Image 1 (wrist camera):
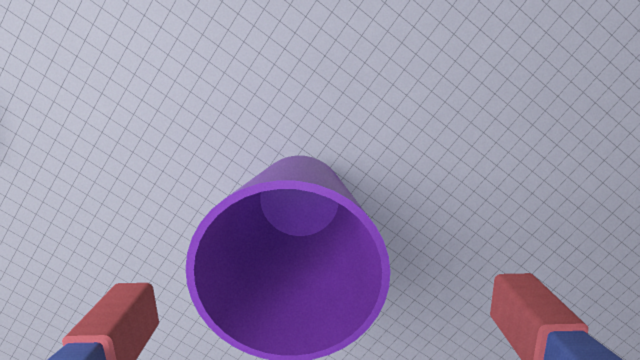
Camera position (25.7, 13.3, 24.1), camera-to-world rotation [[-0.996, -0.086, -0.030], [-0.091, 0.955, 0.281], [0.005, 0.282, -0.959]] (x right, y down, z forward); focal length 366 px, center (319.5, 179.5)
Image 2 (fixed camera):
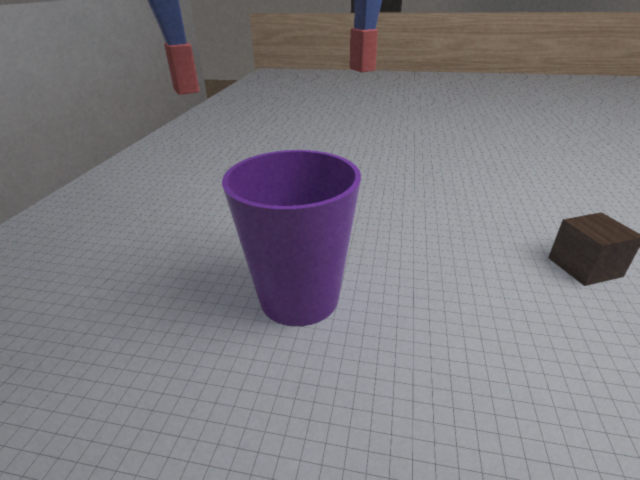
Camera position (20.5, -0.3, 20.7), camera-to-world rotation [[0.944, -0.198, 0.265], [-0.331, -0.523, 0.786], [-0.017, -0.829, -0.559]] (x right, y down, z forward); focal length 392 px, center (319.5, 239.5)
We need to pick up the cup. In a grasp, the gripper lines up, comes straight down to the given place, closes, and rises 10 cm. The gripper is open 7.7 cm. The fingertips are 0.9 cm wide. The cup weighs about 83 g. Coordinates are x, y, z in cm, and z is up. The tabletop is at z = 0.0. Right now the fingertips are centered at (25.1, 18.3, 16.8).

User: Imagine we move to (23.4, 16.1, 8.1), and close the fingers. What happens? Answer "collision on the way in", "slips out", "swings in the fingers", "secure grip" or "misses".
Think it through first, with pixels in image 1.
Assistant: Open fingertips: (278, 145) and (452, 140)
Their height above the table: 8.1 cm
Way in: clear.
Between the pads: nothing. They close 0.5 cm to the side of it.
Answer: misses
